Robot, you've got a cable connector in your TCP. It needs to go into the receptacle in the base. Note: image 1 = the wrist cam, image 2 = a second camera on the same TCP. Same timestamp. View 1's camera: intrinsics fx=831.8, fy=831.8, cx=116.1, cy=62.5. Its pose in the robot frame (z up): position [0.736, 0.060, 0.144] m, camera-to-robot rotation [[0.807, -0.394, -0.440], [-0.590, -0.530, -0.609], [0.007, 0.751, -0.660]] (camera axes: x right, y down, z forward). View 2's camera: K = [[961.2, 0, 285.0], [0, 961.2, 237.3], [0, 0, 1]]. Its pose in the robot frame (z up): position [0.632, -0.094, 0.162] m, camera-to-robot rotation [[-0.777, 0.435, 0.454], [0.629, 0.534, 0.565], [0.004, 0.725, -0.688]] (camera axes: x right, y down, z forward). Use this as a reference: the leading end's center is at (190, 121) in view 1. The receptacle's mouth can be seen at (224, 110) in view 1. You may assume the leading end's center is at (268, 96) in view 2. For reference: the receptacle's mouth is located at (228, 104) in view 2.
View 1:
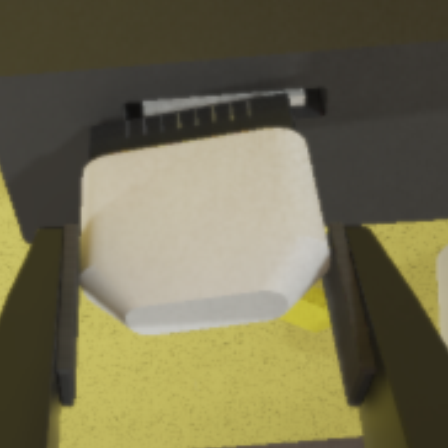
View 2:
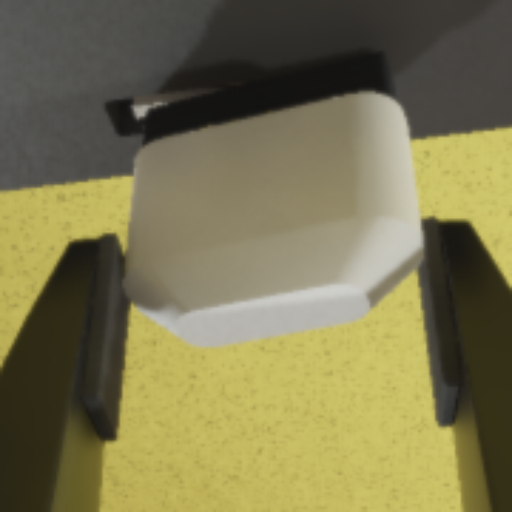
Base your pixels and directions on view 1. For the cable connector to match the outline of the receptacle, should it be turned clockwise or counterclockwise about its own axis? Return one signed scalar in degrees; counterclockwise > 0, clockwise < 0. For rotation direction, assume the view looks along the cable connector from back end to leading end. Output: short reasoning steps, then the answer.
Across its leading end, its midline runs from (94, 138) to (290, 104)
Matched to the receptacle, that would run from (91, 129) to (291, 114)
So it's rolled about 8° counterclockwise
Answer: -8

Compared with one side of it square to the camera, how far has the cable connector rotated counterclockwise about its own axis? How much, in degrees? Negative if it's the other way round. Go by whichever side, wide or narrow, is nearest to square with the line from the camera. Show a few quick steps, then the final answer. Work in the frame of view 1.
Across its leading end, its midline runs from (94, 138) to (290, 104)
Square to the camera, that would run from (91, 129) to (291, 114)
So it's rolled about 8° counterclockwise
Answer: 8

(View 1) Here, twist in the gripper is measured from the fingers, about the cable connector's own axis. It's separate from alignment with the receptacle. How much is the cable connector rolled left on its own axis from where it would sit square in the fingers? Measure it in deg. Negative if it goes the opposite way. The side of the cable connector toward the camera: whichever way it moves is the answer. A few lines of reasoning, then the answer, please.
Across its leading end, its midline runs from (94, 138) to (290, 104)
Square in the fingers, that would run from (90, 122) to (290, 121)
So it's rolled about 14° left
Answer: 14
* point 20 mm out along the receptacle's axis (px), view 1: (236, 211)
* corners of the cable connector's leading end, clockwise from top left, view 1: (88, 125), (288, 90), (293, 118), (99, 150)
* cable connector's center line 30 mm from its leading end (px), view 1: (203, 285)
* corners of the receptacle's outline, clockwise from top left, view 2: (102, 101), (348, 68), (354, 106), (117, 137)
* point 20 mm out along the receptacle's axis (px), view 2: (226, 221)
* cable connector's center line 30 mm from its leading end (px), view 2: (270, 285)
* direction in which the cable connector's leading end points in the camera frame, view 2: [-0.02, -0.79, 0.62]
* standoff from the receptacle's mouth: 0.9 mm
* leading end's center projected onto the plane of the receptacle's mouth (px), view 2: (268, 91)
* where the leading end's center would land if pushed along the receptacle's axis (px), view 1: (190, 117)
